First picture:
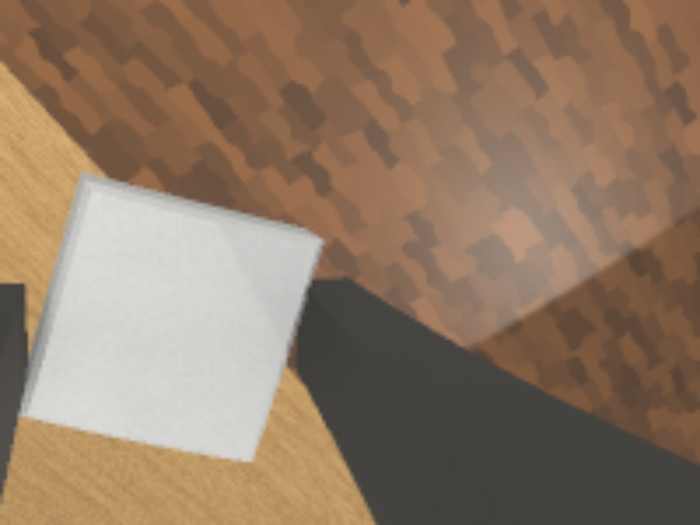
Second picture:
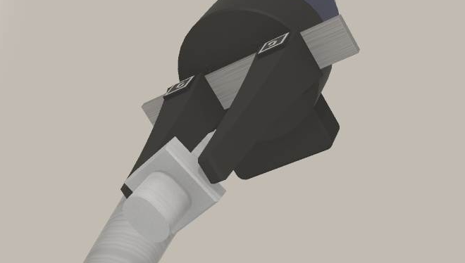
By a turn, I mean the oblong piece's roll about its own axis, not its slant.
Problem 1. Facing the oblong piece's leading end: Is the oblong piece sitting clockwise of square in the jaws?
No

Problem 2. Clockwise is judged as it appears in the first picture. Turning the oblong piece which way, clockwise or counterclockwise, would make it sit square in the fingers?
Counterclockwise

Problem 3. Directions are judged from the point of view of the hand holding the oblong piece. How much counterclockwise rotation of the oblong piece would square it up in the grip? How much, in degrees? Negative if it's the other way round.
+16

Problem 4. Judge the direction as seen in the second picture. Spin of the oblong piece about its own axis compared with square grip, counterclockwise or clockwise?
Counterclockwise

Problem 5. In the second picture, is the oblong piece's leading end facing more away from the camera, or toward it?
Toward
